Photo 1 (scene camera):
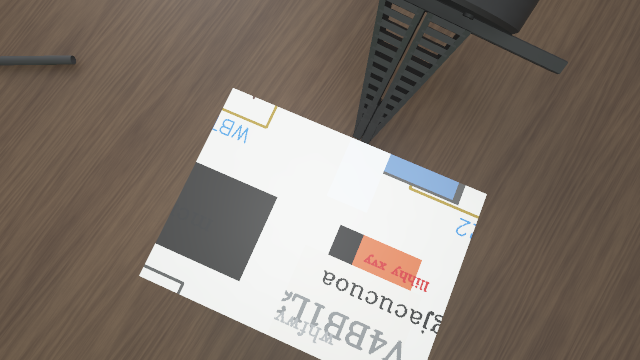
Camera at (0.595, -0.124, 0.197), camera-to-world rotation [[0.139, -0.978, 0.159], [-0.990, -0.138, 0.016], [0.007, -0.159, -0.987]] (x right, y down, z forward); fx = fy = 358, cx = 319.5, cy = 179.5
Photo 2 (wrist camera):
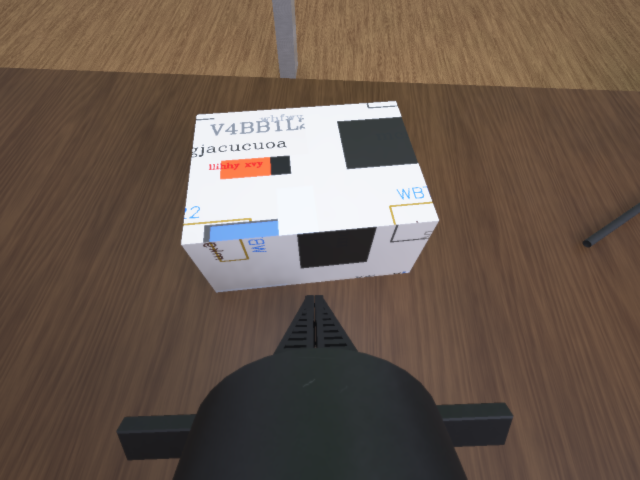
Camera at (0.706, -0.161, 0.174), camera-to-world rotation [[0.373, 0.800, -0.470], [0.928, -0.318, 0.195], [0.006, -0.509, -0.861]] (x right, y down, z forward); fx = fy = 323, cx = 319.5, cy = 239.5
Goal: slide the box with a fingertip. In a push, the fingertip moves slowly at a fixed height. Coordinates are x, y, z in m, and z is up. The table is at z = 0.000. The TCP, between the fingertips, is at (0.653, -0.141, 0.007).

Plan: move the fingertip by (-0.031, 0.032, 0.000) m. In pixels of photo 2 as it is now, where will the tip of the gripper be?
(345, 242)

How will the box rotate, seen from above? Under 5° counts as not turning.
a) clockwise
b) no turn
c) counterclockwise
c

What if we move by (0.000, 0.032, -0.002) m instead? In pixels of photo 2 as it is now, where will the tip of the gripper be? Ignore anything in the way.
(367, 288)
